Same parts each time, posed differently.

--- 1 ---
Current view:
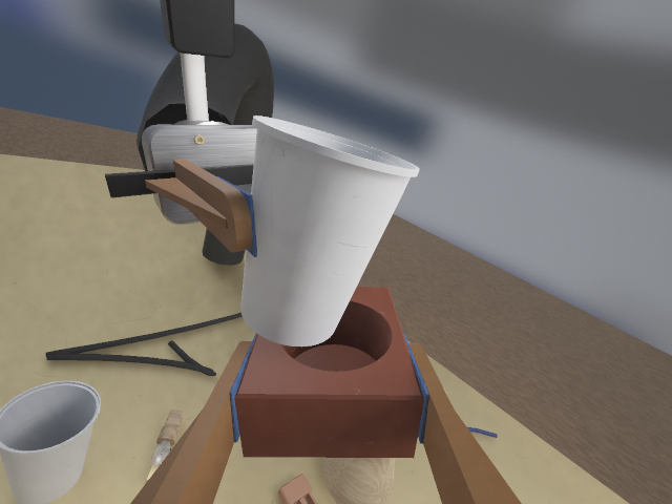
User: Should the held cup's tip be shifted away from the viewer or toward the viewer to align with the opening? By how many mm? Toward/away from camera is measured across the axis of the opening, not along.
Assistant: Toward, 1.4 mm

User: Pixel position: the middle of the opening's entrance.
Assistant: (335, 329)

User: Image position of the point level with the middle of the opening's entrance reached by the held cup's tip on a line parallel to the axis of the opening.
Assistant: (291, 328)

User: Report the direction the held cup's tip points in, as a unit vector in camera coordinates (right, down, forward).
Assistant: [-0.29, 0.88, 0.39]

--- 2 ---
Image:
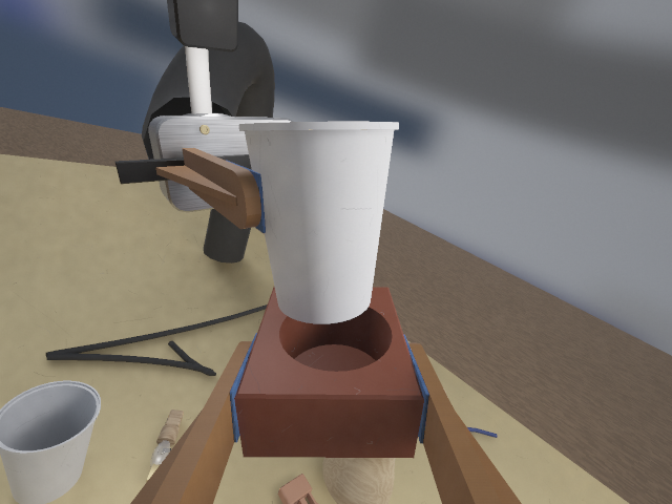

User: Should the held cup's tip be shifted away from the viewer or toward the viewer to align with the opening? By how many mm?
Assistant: Toward, 7.3 mm

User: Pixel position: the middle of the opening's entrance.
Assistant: (335, 329)

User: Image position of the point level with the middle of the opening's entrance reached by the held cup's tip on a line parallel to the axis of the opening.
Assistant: (324, 318)

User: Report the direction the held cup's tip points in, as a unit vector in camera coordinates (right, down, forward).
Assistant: [0.01, 0.93, 0.36]

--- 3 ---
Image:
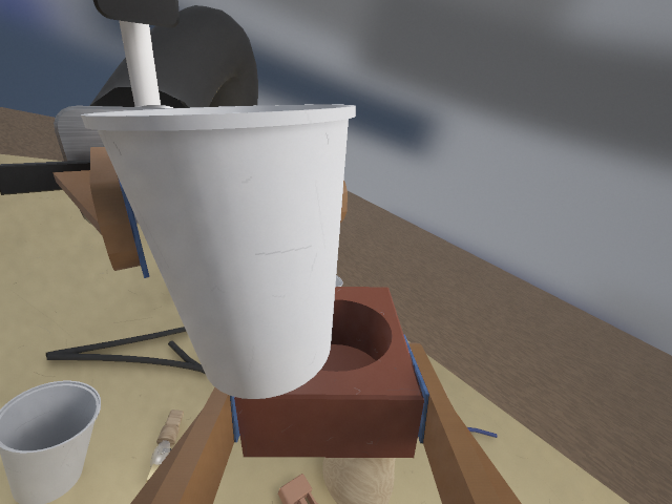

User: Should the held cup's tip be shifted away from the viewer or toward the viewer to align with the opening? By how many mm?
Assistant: Away, 25.0 mm

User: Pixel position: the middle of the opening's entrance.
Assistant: (335, 329)

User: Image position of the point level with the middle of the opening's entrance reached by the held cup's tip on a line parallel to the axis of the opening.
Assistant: (271, 380)

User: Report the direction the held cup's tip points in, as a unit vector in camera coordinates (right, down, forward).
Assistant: [0.02, 0.90, 0.44]

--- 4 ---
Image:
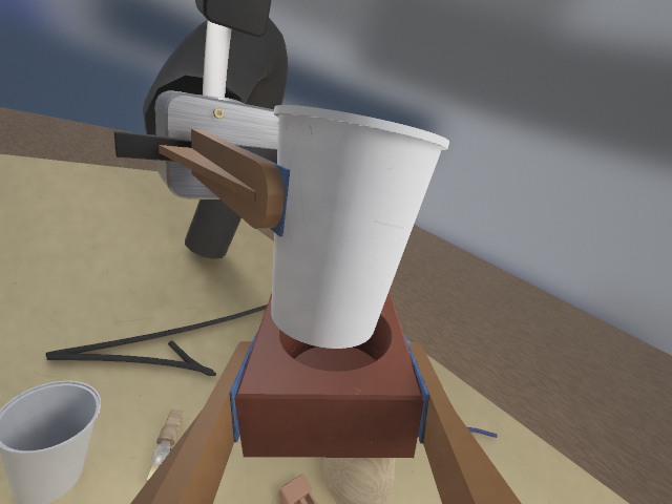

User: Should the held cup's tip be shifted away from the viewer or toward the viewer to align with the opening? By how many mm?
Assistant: Away, 7.6 mm

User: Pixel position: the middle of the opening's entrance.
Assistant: (335, 329)

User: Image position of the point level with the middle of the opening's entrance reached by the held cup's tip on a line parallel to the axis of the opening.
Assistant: (323, 341)

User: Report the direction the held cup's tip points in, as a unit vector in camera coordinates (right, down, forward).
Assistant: [-0.19, 0.94, 0.30]

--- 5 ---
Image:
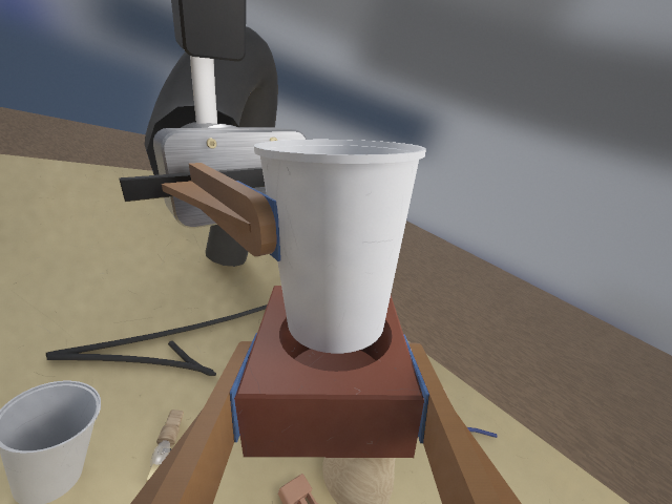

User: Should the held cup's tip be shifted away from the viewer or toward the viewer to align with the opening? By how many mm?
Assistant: 0.0 mm

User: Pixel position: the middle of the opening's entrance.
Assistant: (335, 329)

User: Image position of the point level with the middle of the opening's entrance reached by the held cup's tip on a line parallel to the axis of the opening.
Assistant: (335, 329)

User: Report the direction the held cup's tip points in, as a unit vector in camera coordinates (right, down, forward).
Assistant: [-0.02, 0.92, 0.40]

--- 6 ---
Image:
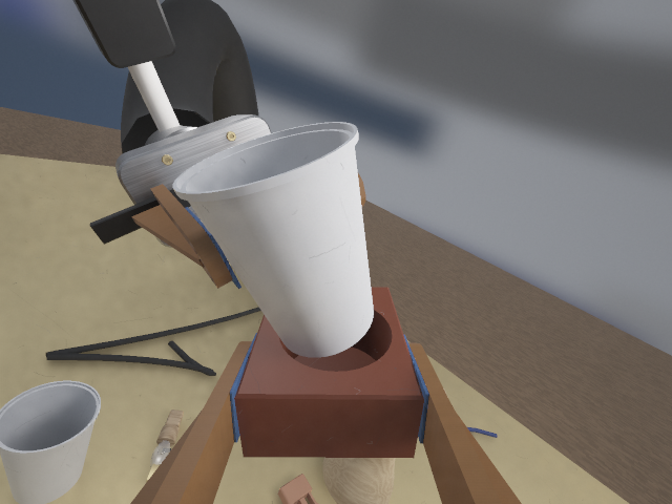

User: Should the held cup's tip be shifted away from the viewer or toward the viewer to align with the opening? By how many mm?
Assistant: Away, 0.7 mm

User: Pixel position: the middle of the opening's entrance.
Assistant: (335, 329)

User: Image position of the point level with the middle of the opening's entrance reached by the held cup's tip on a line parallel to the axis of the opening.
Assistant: (326, 330)

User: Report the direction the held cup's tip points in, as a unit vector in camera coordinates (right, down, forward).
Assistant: [0.24, 0.81, 0.53]
